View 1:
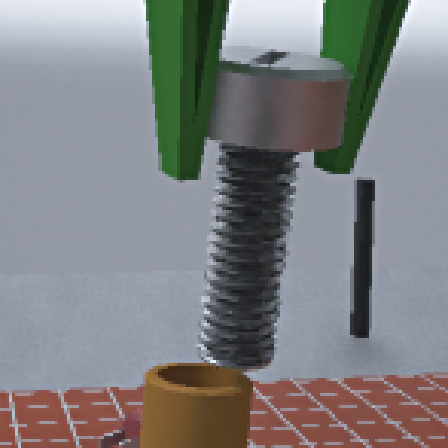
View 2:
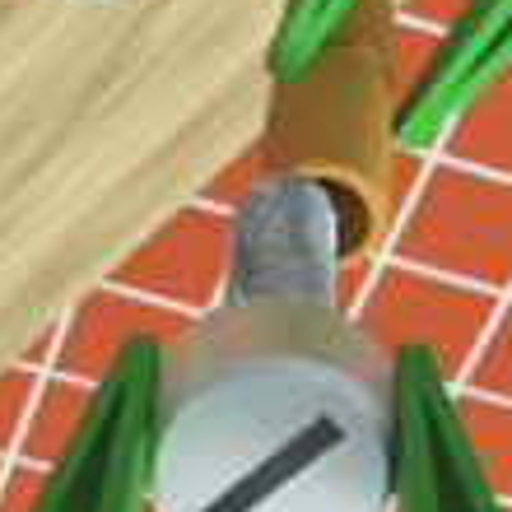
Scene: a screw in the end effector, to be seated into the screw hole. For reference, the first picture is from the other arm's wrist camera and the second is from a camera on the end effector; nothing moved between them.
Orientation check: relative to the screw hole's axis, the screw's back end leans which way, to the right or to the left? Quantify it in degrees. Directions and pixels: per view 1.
Right, 2°
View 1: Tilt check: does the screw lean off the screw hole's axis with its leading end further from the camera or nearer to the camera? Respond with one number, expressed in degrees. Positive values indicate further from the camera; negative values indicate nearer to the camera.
9
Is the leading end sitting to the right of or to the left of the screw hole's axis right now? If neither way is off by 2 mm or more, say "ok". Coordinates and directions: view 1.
Right
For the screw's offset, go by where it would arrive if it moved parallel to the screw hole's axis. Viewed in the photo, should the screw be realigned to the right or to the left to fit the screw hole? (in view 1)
Left
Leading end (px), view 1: (234, 355)
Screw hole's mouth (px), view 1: (199, 375)
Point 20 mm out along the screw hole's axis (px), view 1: (212, 217)
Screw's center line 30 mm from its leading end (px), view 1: (263, 119)
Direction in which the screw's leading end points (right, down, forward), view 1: [-0.11, 0.96, 0.24]
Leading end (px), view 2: (282, 216)
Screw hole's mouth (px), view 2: (318, 220)
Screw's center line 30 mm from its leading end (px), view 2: (273, 412)
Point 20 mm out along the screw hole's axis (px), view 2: (302, 366)
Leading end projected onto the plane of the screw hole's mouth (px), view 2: (285, 196)
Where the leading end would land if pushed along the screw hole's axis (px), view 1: (232, 379)
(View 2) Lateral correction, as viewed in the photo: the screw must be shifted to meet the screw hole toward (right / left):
Right
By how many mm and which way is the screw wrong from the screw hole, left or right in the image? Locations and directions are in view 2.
3.5 mm left
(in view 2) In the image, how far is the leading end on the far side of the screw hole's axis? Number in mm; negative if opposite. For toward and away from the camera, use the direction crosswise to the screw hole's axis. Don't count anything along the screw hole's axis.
-2.4
